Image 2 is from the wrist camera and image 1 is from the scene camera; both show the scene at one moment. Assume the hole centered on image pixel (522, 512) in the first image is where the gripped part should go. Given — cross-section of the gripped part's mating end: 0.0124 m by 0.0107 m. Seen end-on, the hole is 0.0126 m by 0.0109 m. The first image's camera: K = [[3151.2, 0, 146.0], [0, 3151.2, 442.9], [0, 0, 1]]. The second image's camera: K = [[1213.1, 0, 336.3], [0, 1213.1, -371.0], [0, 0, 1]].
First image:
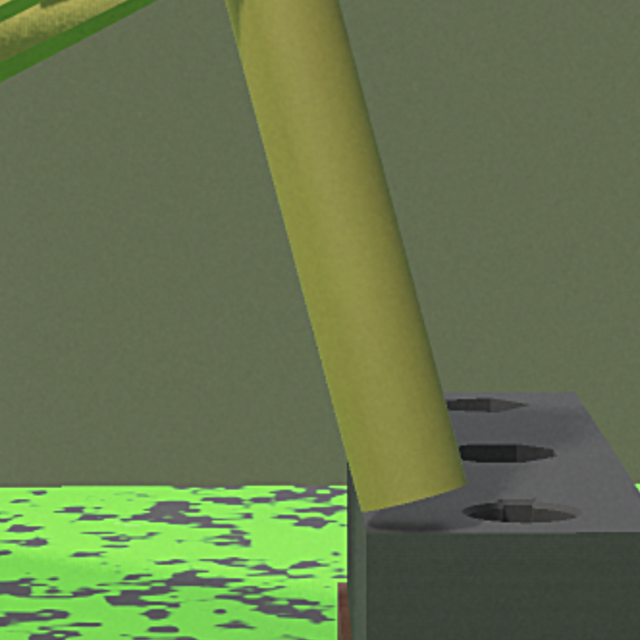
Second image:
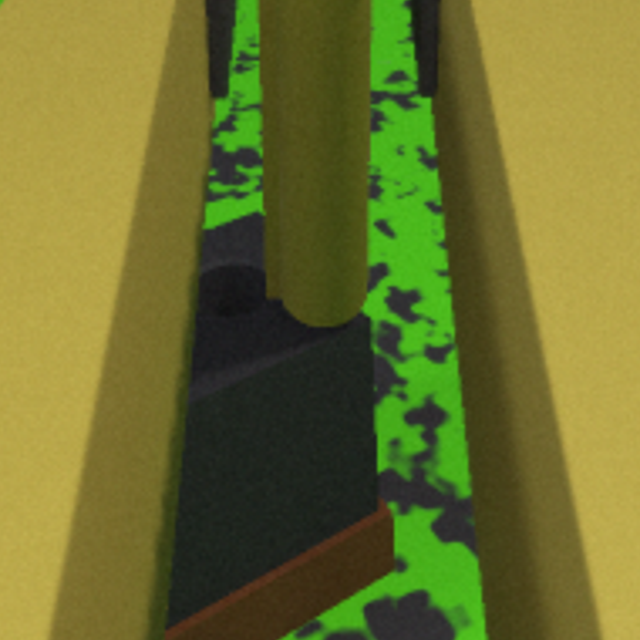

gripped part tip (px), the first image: (414, 497)
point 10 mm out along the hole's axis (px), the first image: (523, 412)
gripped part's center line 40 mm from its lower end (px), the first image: (308, 99)
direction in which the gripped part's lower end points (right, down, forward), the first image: [0.26, 0.97, 0.02]
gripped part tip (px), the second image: (324, 288)
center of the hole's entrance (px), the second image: (229, 286)
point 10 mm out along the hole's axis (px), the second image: (225, 211)
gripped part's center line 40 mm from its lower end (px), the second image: (323, 20)
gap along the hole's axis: 3 mm
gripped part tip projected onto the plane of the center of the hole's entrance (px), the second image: (325, 310)
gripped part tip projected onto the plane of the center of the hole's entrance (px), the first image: (414, 525)
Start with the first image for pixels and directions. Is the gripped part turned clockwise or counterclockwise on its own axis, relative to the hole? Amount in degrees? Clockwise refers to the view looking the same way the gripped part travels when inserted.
clockwise, 31.9°
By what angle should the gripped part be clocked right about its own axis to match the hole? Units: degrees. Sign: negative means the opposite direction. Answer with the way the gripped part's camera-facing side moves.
+31.9
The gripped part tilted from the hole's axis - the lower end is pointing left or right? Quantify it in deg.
right, 15.1°
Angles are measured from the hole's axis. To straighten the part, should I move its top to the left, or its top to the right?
Top to the right
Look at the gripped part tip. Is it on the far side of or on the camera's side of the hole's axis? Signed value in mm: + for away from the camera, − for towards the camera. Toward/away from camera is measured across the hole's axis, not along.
-8
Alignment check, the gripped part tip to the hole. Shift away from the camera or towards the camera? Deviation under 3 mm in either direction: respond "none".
away
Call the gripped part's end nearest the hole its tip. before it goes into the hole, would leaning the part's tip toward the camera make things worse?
yes
